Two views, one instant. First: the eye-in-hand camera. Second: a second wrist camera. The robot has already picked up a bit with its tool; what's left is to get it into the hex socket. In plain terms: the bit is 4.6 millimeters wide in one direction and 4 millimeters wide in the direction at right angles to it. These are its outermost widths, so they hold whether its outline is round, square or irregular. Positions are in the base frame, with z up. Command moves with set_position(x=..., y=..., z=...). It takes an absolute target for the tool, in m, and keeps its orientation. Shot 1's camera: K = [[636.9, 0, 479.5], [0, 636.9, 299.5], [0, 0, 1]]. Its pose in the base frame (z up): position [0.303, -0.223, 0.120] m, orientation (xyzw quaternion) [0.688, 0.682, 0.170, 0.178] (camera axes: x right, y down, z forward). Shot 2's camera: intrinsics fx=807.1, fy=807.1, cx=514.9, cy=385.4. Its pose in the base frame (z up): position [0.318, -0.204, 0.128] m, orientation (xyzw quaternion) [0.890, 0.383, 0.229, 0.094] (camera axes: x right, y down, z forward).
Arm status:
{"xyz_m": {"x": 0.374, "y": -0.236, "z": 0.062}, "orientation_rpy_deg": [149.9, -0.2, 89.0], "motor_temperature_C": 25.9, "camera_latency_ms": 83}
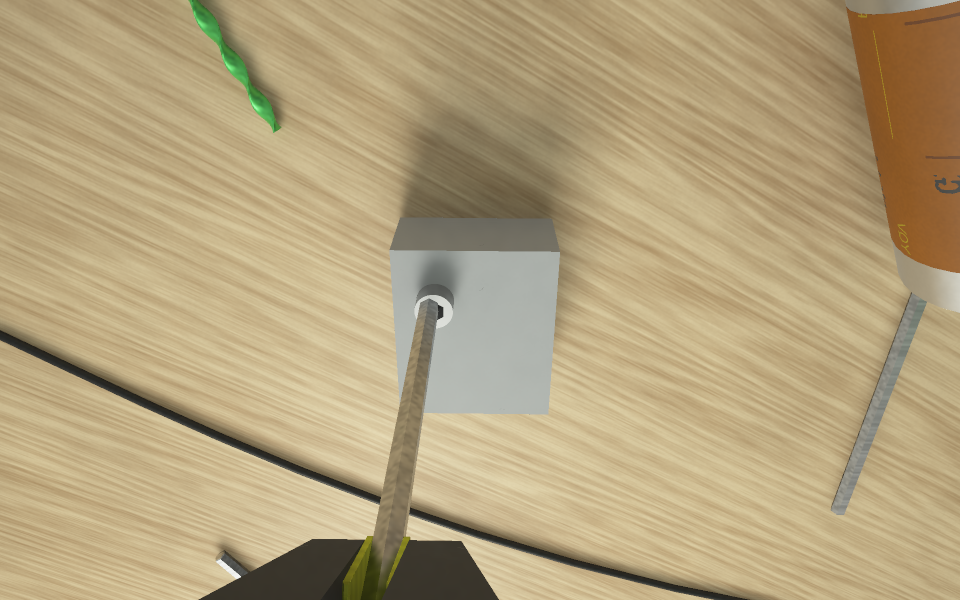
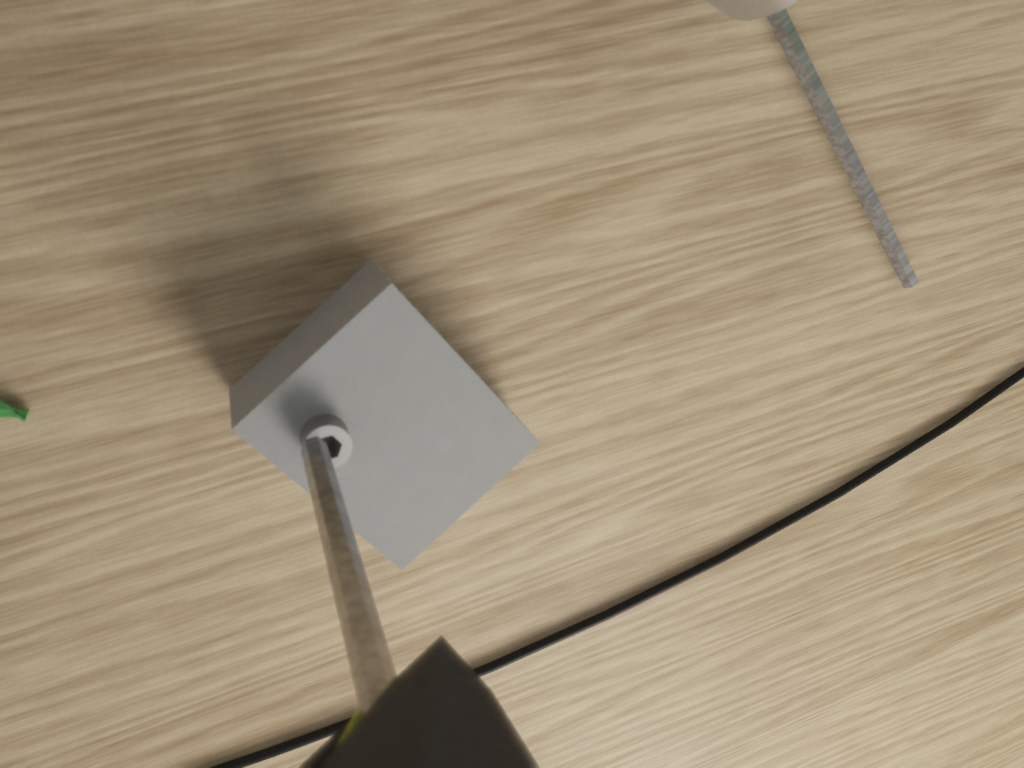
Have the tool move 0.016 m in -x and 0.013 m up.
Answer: set_position(x=0.358, y=-0.236, z=0.075)

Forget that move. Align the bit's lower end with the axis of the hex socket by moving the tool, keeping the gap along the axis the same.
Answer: set_position(x=0.378, y=-0.236, z=0.062)
